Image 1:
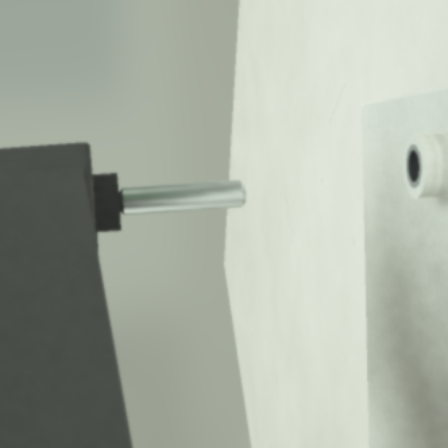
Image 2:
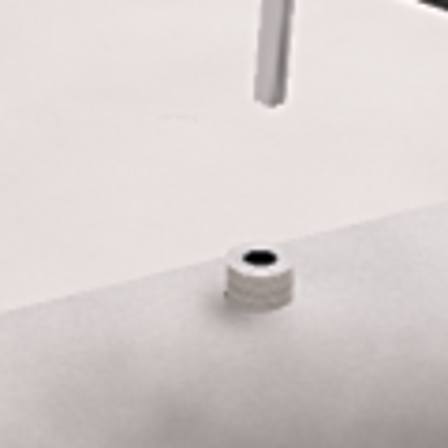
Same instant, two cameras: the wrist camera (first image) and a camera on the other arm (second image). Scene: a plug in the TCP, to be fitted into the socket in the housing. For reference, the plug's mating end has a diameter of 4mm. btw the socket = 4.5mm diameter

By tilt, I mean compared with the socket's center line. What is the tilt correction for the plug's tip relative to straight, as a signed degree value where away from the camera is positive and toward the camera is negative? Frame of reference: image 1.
-3°

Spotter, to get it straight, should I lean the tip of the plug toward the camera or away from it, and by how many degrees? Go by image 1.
Toward the camera, 3°

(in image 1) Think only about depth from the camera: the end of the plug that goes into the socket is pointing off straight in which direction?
Away from the camera

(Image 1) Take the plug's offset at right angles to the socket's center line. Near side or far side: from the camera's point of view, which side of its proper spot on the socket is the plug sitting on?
Far side

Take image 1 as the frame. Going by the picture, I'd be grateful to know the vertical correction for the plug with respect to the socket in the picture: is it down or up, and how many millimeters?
Up, 3.0 mm

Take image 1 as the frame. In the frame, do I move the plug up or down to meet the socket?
up

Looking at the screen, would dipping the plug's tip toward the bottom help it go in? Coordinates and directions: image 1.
Yes

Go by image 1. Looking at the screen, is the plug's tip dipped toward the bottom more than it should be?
No
